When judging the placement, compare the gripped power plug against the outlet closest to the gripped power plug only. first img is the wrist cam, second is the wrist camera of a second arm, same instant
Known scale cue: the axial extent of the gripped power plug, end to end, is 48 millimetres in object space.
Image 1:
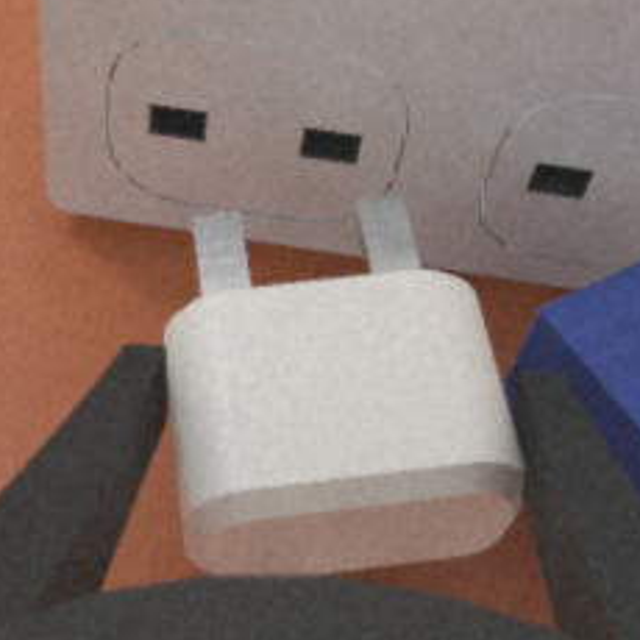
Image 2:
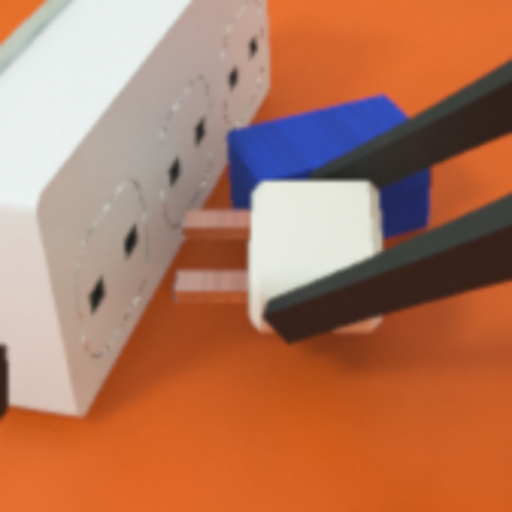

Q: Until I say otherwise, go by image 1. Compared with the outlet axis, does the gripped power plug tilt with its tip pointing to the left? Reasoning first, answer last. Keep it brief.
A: Tip at (297, 212)
30 mm back along its center line: (332, 402)
If it were straight, that would be at (274, 396)
The difference has a component of 58.9 px to the right
At about 8.3 px/mm, that's 58.9 / 8.3 = 7.1 mm
Its tail end leans asin(7.1 / 30) = 14° that way, so its tip points to the left
So: Yes

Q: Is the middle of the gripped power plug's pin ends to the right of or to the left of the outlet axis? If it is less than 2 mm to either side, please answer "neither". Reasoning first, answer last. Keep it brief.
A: Tip at (297, 212), outlet at (254, 134)
Gap along the axis ≈ 13.8 mm
Pushed straight in, it lands at (305, 140)
Its miss has a component of 52.0 px to the right
Scale that way ≈ 7.03 px/mm
Offset = 52.0 / 7.03 = 7.4 mm
So: Right

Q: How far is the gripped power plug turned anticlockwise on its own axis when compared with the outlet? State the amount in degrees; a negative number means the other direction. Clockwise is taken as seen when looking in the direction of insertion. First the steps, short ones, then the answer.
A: Across its tip, its midline runs from (193, 223) to (400, 200)
Matched to the outlet, that would run from (193, 215) to (398, 208)
So it's rolled about 7° anticlockwise
So: 7
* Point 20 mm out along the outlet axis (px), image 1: (237, 240)
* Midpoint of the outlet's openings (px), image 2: (114, 267)
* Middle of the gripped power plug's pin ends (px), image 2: (179, 255)
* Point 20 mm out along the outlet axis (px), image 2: (194, 278)
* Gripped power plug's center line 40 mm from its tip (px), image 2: (345, 254)
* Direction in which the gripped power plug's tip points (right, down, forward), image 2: [-1.00, 0.00, 0.04]
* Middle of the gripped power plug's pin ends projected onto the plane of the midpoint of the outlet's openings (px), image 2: (125, 248)

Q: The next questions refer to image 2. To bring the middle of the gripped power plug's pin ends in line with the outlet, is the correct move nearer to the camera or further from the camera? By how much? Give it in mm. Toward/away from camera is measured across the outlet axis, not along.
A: Nearer, 5.5 mm

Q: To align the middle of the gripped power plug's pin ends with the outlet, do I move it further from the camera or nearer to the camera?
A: Nearer

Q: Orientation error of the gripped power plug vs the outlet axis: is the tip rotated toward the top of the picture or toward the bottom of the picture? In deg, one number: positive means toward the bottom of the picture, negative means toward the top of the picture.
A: 7

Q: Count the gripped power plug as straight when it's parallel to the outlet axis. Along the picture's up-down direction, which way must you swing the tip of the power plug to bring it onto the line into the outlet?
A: Upward
